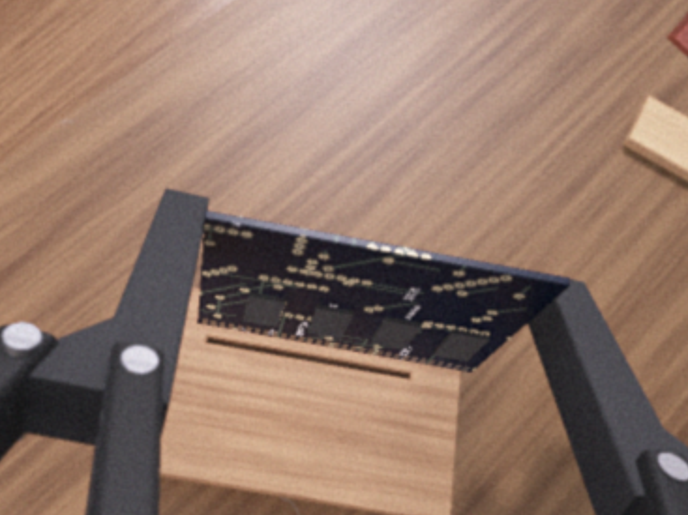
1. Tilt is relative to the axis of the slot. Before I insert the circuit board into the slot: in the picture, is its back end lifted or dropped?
Lifted
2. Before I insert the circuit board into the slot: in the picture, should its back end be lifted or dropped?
Dropped
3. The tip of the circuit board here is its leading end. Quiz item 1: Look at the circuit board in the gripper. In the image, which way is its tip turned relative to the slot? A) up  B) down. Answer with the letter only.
B
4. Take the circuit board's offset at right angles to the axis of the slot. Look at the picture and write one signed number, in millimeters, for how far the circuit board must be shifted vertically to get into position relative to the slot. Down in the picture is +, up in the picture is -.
-9 mm
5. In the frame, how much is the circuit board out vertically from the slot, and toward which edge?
9 mm, toward the bottom edge
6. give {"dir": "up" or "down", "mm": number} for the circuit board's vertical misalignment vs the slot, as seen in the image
{"dir": "down", "mm": 9}
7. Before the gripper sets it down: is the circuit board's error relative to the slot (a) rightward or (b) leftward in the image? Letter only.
b
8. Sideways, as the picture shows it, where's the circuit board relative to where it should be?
Too far left
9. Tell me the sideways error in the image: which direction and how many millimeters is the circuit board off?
Left, 4 mm
